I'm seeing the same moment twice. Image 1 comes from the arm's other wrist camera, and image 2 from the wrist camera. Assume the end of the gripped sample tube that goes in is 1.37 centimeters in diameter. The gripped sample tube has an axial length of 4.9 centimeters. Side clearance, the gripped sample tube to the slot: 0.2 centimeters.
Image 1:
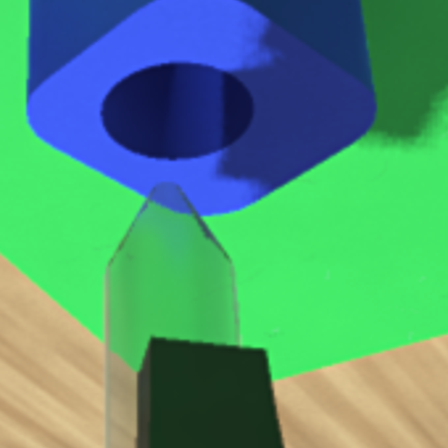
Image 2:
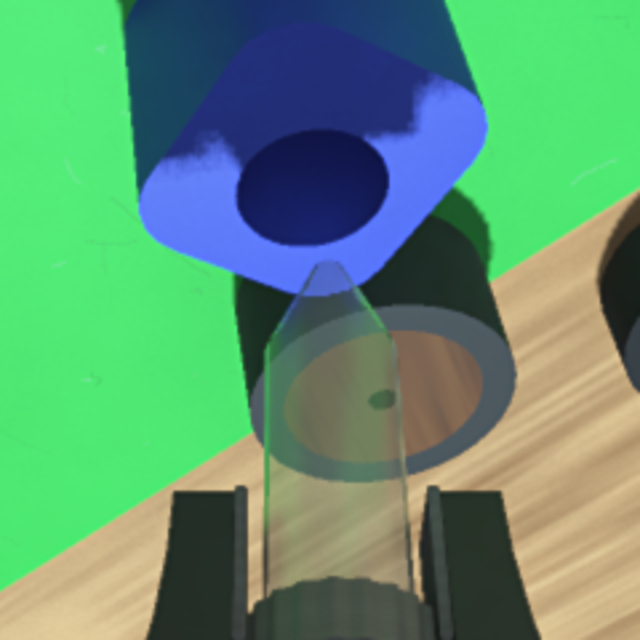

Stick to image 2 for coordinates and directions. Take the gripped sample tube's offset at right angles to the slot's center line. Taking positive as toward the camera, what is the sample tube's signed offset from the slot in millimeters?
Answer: -2 mm
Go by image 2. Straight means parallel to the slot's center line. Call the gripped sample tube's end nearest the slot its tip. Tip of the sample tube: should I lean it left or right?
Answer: Left.
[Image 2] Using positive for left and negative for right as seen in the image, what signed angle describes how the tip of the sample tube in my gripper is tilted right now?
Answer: -7°
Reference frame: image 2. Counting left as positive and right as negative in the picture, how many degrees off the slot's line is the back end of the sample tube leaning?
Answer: 7°
